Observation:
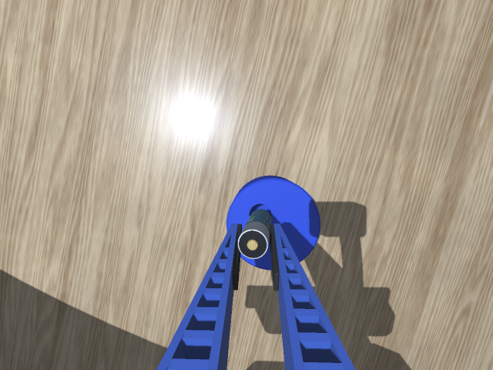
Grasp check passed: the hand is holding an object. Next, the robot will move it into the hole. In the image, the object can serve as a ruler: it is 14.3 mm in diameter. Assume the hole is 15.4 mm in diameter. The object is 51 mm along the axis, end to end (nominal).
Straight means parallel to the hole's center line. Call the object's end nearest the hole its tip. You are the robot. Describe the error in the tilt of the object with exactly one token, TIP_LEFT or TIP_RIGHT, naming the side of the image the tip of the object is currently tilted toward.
TIP_RIGHT
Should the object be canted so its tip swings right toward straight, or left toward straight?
Left
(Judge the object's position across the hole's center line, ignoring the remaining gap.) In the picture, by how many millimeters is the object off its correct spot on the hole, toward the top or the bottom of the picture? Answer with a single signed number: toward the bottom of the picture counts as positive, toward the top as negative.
+1.6 mm
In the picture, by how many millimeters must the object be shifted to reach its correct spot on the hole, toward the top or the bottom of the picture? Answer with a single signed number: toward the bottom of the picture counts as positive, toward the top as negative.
-1.6 mm
